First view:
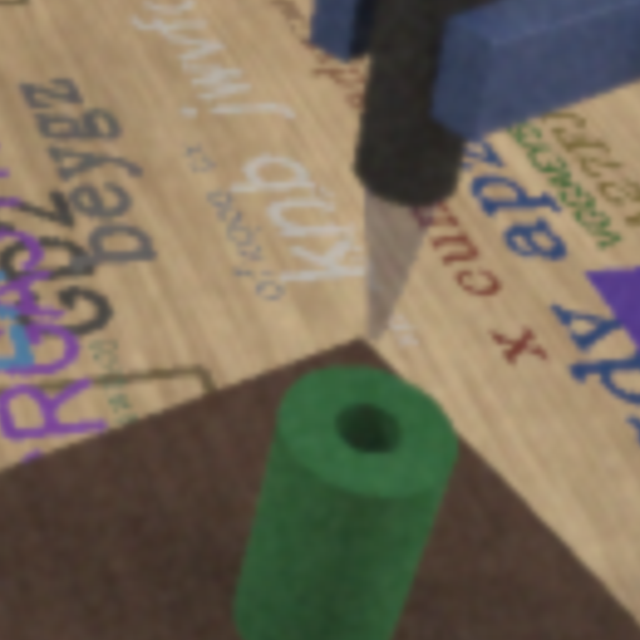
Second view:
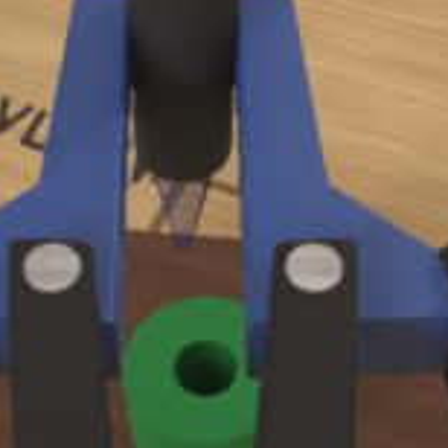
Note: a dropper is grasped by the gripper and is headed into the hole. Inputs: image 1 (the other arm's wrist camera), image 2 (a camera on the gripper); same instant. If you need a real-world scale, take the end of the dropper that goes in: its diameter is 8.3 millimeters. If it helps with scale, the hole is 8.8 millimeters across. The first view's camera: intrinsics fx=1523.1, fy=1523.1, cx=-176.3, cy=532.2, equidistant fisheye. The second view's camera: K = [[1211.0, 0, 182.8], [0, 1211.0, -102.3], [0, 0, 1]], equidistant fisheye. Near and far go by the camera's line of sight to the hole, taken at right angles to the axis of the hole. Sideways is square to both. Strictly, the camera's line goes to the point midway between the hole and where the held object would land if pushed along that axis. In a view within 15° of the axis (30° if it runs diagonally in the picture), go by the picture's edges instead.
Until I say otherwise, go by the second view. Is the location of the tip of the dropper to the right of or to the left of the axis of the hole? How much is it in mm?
Left, 2 mm
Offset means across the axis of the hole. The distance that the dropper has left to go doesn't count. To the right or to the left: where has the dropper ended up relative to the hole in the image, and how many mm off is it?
To the left, 2 mm
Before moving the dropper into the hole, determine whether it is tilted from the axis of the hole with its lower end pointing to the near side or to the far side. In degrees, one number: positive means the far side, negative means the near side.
-1
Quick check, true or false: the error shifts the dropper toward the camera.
False
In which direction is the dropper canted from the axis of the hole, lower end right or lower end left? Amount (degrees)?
Left, 2°
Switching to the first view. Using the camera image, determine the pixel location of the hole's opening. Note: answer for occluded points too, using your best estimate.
(369, 428)
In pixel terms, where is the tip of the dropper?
(373, 336)
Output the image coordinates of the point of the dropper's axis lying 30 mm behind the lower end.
(418, 100)
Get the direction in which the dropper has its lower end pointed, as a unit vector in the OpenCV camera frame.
[0.08, 0.68, 0.73]
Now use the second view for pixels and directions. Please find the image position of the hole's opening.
(205, 368)
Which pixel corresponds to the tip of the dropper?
(183, 246)
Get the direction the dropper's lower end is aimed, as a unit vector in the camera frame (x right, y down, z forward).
[0.00, 0.76, 0.65]
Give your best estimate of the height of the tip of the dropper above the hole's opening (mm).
20 mm
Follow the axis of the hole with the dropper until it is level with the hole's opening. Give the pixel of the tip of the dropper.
(188, 320)
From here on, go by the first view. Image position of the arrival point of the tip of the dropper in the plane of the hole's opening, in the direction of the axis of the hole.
(339, 464)
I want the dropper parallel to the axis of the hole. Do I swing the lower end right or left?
Left
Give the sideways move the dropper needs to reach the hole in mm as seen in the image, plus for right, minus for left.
+2 mm
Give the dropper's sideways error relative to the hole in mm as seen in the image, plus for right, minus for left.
-2 mm
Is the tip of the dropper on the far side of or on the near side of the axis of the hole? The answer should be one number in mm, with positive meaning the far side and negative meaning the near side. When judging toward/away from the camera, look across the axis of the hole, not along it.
-8
